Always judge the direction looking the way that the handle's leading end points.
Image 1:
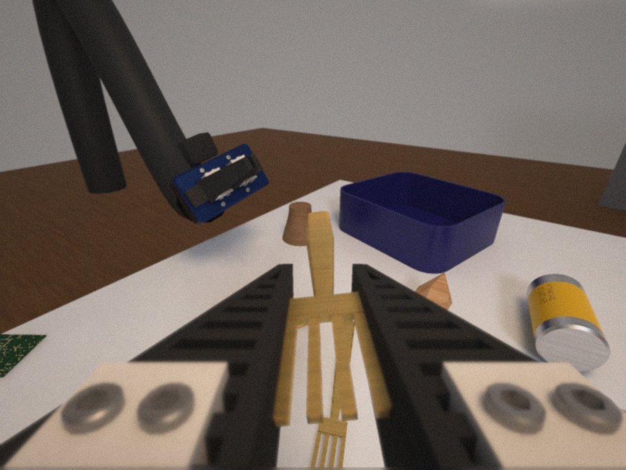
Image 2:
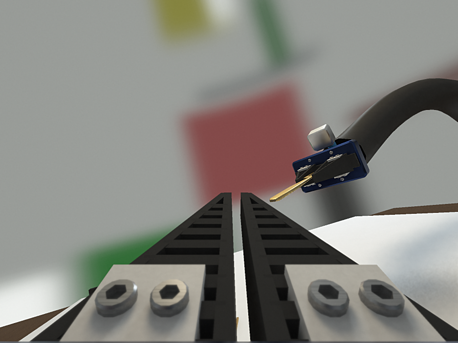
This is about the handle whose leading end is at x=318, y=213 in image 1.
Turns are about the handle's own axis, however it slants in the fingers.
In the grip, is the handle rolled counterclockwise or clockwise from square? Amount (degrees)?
6 degrees counterclockwise
